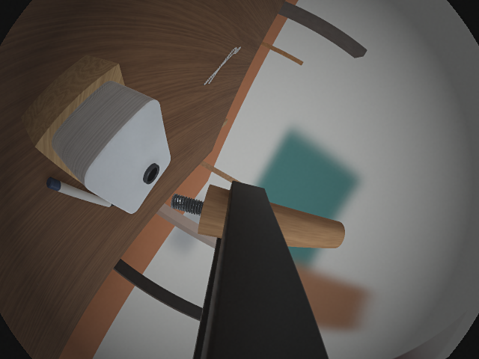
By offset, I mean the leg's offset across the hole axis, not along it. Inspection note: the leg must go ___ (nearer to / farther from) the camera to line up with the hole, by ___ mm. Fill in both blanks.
Farther from, 4.5 mm

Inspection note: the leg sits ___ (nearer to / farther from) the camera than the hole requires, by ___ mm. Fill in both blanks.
Nearer to, 4.5 mm

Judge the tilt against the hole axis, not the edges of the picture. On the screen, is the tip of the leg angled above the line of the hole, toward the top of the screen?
No

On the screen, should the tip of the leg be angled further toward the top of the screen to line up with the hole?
Yes

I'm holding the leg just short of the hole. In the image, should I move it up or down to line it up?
up
